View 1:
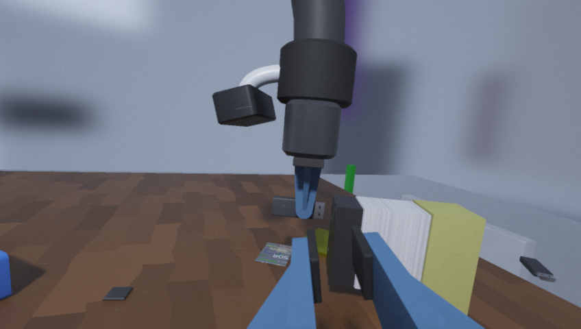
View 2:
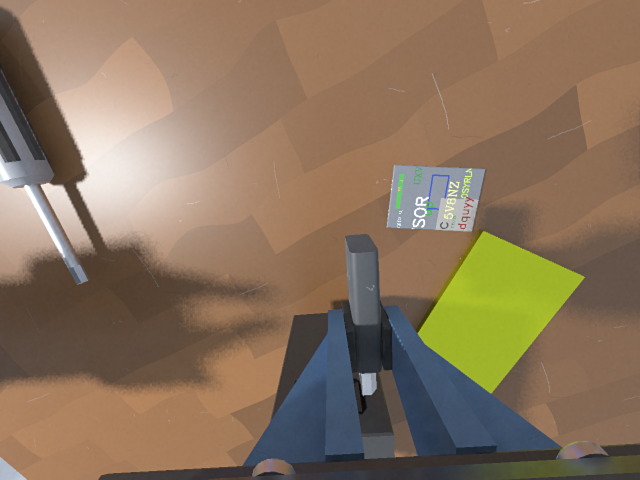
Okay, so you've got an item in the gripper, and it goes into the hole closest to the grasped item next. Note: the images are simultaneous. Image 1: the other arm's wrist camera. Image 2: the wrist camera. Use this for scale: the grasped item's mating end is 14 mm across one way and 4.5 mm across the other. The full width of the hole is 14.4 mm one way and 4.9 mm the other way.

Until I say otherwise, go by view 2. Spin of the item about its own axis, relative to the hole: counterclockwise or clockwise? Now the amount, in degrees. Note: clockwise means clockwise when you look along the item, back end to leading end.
counterclockwise, 1 degree
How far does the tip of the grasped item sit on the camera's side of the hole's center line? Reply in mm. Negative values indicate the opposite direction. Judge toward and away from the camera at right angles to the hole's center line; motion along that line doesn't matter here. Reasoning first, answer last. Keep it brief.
View 2: leading end at (366, 377), hole at (357, 394)
View 1: leading end at (324, 210), hole at (332, 212)
Let g be the gap along the axis, d the offset away from view 2's camera, and s the offset to the right in view 2
s ≈ 3.2 mm
In view 2 it looks 4.8 mm out along the axis: 0.68 g + 0.73 d - 0.02 s = 4.8
In view 1 it looks 7.1 mm out along the axis: 0.99 g + 0.04 d + 0.11 s = 7.1
Solving: g = 6.8 mm, d = 0.3 mm
So: -0.3
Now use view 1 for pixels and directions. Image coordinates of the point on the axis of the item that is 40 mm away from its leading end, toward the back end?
(279, 205)
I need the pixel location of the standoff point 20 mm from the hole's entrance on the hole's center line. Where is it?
(309, 210)
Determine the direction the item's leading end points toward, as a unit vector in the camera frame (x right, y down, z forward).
[0.99, 0.09, -0.06]
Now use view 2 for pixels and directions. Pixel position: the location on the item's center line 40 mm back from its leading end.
(360, 262)
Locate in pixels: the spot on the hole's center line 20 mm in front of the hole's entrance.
(353, 343)
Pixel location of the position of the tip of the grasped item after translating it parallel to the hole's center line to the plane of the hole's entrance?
(367, 393)
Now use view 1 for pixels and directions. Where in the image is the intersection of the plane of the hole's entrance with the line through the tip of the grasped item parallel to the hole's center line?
(331, 211)
